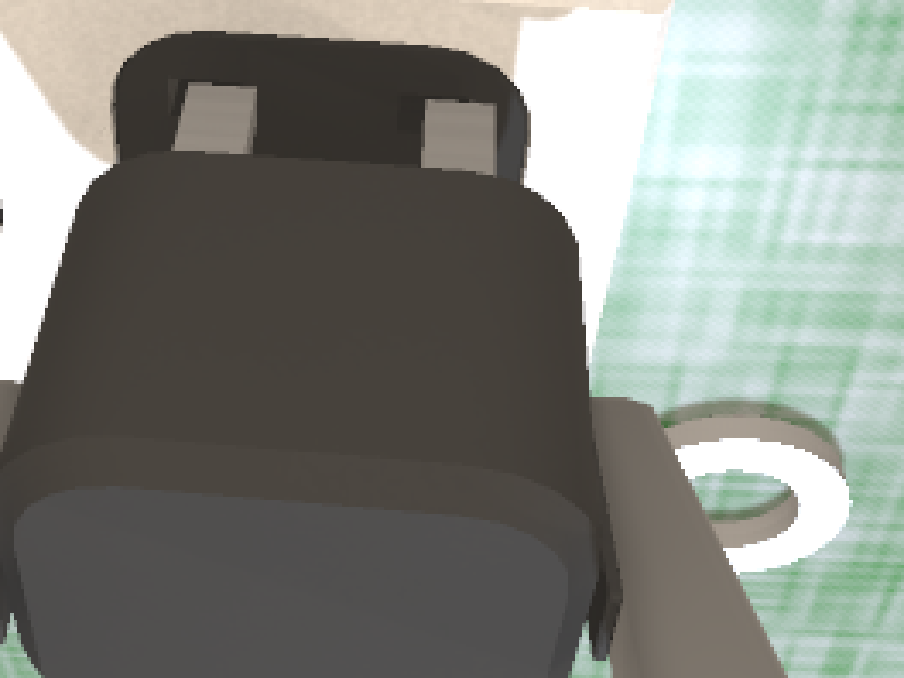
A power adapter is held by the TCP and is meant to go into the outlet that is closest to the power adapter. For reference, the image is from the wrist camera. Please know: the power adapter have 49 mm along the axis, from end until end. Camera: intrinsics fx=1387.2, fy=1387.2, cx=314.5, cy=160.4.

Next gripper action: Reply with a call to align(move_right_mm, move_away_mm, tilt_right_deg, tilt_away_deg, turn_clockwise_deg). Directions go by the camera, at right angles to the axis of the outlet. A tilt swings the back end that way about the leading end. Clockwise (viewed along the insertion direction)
align(-2.0, 1.7, 0, 0, 0)

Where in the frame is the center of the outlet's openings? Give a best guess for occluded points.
[317, 180]

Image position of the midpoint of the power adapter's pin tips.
[337, 181]

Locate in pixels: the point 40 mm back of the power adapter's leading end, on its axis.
[298, 532]

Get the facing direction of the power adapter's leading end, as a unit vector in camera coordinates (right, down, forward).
[0.09, -0.66, 0.74]

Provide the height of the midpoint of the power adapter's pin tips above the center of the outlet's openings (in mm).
1.5 mm

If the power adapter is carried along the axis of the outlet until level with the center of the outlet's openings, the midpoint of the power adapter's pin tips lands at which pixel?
[338, 170]
